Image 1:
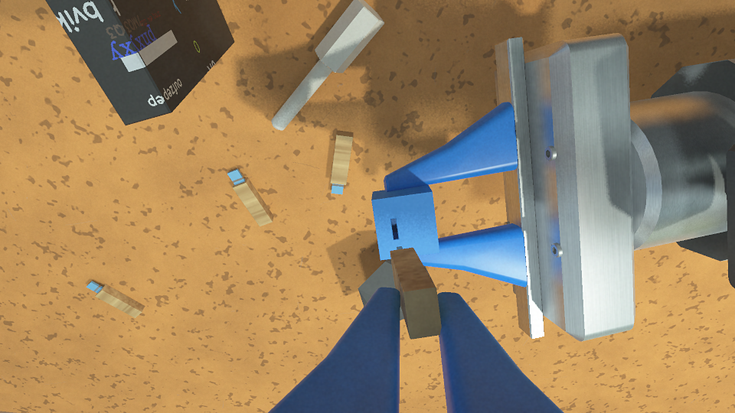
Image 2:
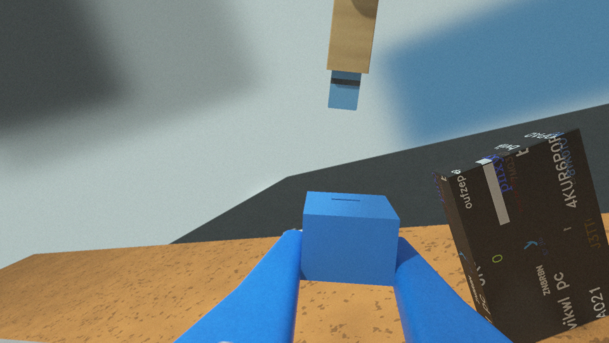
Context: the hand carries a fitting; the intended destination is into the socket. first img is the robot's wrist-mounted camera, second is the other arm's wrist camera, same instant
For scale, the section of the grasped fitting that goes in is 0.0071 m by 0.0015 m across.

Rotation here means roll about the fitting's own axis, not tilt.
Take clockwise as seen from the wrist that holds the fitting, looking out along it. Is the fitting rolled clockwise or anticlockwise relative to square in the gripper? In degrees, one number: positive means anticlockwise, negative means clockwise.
11.7

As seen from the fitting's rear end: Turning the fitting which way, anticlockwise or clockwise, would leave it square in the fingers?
Clockwise

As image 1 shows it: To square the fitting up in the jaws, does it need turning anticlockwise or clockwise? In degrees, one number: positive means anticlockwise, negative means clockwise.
-11.7
